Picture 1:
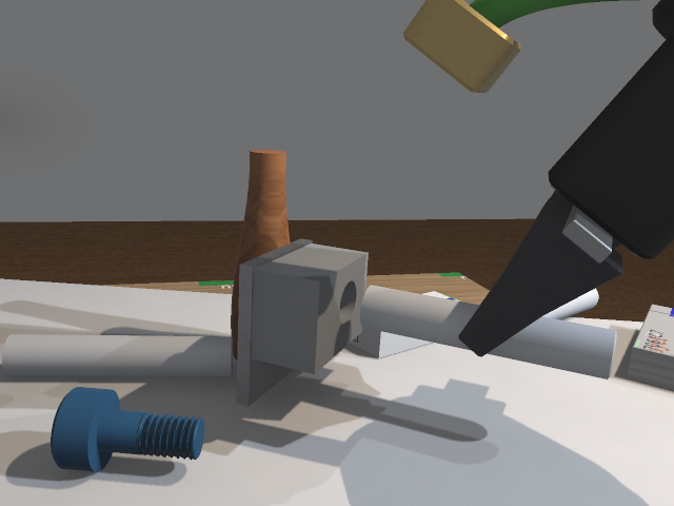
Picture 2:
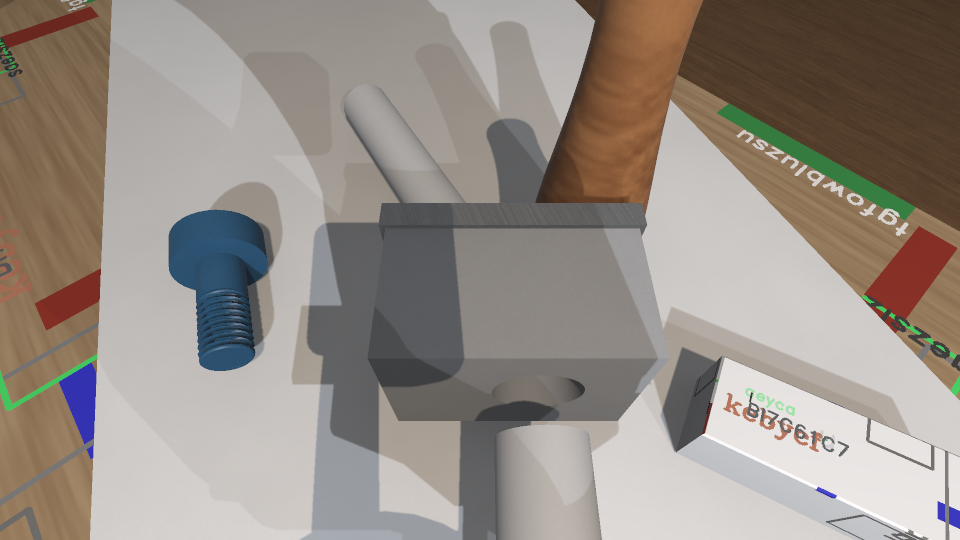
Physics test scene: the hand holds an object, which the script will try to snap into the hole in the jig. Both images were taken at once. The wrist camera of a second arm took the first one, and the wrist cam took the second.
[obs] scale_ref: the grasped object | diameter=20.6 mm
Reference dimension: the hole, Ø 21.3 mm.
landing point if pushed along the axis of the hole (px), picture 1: [348, 302]
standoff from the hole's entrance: 10 mm
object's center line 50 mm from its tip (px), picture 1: [472, 327]
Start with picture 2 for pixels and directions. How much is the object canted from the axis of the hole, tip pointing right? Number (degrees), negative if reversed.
0
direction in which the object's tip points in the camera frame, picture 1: [-0.91, -0.15, 0.37]
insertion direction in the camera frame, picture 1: [-0.91, -0.15, 0.37]
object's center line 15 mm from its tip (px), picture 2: [546, 514]
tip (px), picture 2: [541, 437]
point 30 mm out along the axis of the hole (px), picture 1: [407, 314]
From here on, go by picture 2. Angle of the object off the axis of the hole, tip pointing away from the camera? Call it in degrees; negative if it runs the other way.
0
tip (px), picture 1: [368, 306]
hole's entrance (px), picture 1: [348, 302]
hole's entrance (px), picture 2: [538, 392]
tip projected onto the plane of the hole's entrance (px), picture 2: [538, 392]
